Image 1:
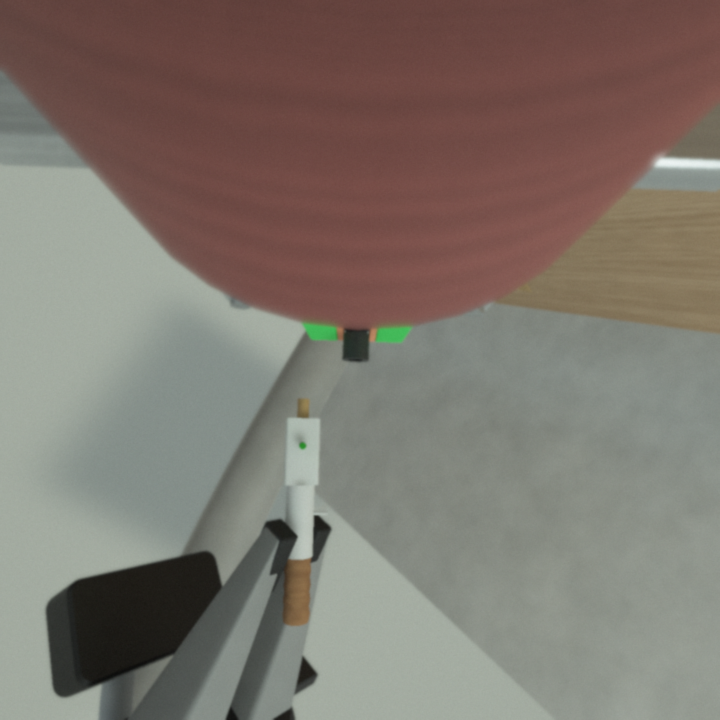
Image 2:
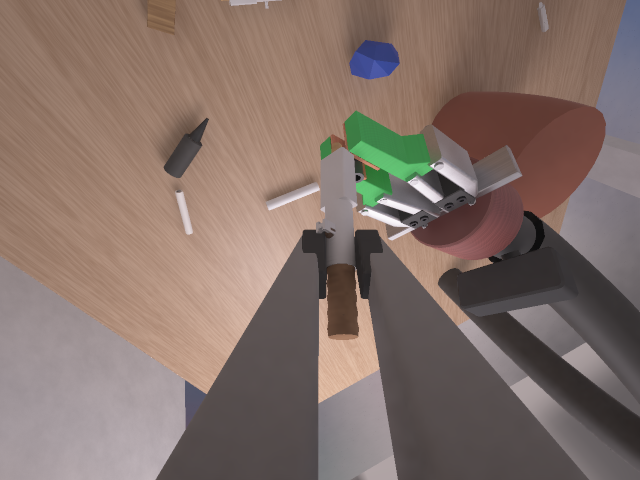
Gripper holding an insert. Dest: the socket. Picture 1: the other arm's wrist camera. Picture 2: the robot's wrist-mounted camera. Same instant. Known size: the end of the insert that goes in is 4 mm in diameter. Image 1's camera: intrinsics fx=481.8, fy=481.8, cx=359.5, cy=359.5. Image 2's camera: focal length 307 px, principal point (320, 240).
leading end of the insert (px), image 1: (303, 398)
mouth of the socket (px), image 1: (355, 360)
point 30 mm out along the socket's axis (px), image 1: (351, 467)
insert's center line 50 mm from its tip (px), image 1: (298, 552)
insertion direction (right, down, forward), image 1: [0.04, -0.99, 0.16]
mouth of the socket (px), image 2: (356, 178)
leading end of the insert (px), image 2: (336, 146)
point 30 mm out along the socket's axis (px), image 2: (362, 231)
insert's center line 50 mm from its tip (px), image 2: (340, 266)
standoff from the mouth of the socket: 9.5 mm
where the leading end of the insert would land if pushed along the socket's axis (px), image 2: (335, 128)
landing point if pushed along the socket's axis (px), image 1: (305, 371)

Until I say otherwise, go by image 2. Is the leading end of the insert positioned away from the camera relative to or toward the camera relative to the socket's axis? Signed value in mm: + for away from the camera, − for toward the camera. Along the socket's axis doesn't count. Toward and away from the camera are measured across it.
-31.9

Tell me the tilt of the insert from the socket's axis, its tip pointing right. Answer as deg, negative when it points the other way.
2

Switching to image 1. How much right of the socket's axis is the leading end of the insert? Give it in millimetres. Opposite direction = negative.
-15.4

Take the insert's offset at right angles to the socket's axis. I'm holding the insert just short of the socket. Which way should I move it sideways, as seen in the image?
Right.

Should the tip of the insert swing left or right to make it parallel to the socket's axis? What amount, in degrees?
right, 1°

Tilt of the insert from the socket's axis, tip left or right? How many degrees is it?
left, 1°
